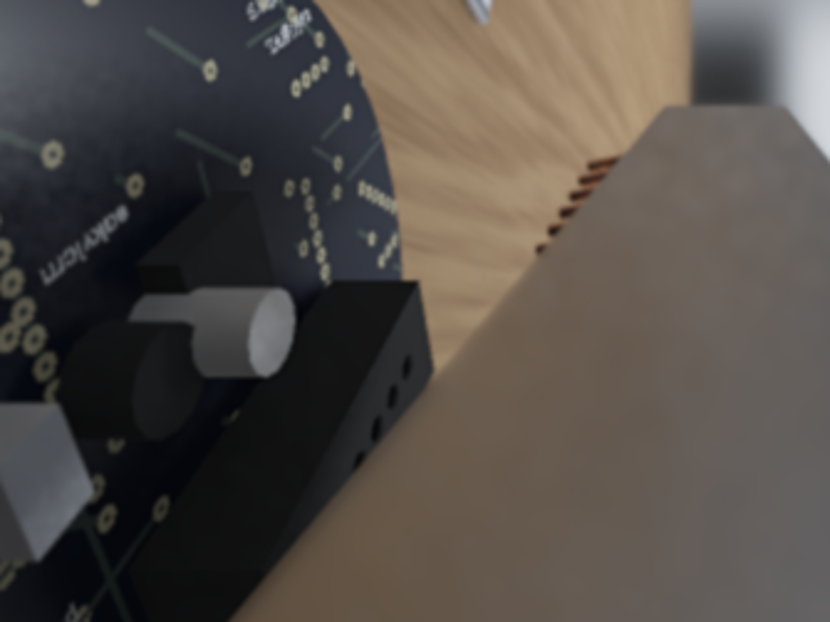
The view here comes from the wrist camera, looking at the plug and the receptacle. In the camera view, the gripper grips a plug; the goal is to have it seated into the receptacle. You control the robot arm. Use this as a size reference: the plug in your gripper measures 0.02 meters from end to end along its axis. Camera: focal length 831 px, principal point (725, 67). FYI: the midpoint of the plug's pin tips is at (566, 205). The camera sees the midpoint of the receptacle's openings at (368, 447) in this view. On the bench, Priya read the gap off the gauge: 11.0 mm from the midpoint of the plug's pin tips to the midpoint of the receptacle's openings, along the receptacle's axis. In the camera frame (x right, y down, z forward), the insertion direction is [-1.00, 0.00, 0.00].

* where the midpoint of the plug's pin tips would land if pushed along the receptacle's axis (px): (464, 205)
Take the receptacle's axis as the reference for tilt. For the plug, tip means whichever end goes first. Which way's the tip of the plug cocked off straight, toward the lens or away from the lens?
Away
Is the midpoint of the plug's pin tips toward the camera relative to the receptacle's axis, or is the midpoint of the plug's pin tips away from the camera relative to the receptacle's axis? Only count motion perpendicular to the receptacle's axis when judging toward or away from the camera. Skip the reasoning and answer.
away
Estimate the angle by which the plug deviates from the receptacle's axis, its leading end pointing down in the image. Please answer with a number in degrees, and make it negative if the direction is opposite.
8.9
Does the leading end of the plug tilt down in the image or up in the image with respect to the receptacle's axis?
down
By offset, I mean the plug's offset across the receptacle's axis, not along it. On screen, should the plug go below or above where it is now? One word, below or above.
below
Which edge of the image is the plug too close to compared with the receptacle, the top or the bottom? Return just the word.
top
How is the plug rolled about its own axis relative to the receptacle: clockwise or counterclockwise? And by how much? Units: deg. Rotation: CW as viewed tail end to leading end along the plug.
clockwise, 2.5 degrees
